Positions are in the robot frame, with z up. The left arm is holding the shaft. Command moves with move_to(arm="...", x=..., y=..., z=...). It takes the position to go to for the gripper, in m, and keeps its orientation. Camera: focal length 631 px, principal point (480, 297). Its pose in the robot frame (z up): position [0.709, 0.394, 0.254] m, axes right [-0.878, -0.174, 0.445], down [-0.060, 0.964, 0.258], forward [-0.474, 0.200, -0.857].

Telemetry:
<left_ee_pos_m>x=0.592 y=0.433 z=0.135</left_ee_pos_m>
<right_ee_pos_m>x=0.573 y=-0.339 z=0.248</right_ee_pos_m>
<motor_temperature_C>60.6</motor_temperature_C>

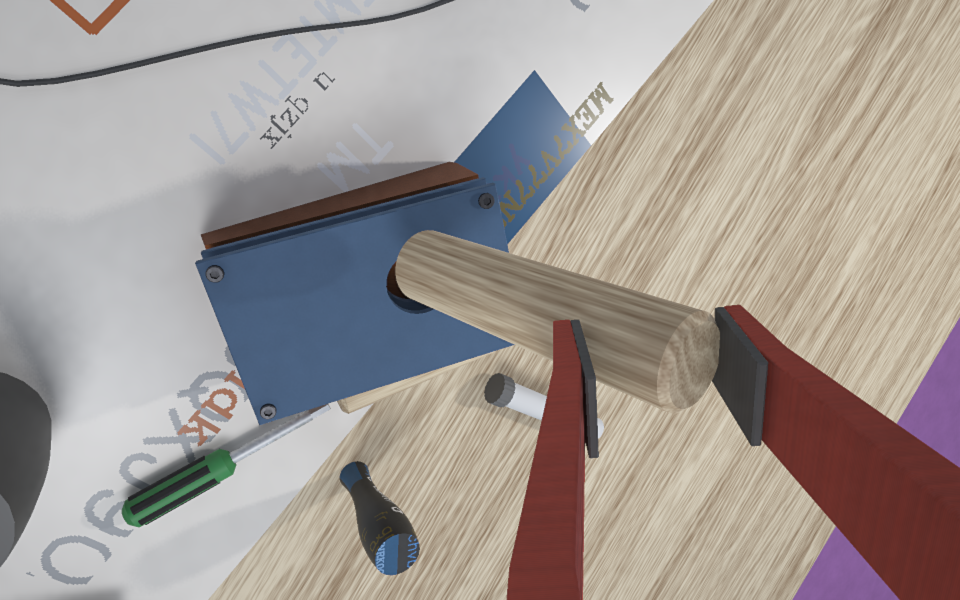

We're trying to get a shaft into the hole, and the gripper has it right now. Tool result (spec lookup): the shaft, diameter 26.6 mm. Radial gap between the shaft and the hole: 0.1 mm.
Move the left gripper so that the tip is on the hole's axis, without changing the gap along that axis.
move_to(arm="left", x=0.587, y=0.446, z=0.135)
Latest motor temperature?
60.6 C
